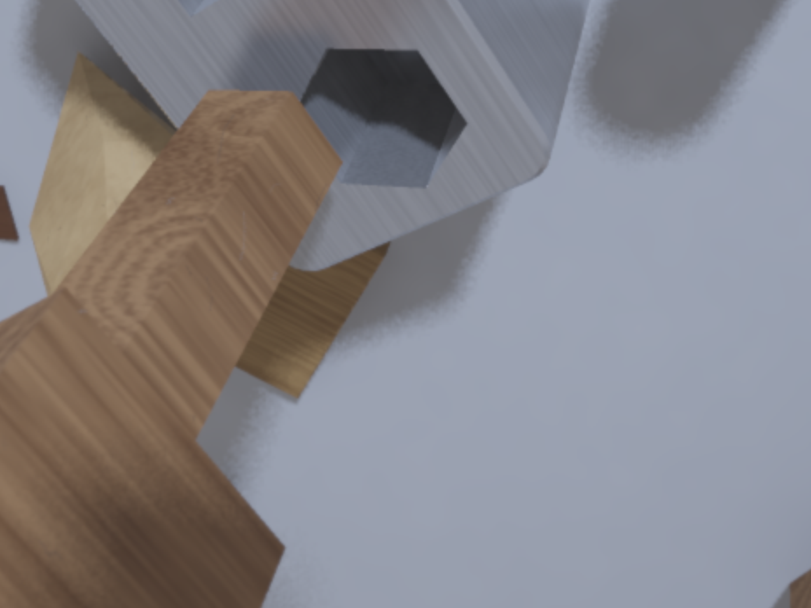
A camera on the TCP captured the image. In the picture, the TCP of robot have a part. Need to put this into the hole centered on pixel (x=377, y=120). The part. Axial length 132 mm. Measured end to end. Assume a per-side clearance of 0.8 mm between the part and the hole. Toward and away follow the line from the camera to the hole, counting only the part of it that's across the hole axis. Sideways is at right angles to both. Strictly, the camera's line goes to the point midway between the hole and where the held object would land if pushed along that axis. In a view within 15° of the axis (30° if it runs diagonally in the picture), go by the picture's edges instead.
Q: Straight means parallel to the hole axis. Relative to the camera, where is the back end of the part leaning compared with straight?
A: Toward the camera
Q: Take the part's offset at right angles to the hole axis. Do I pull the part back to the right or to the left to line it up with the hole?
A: right
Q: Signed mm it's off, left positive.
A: 17 mm
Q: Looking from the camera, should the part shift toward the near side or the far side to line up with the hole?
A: Near side
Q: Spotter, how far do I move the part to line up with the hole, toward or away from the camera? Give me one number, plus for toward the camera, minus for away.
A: +12 mm
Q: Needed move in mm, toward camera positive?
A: 12 mm
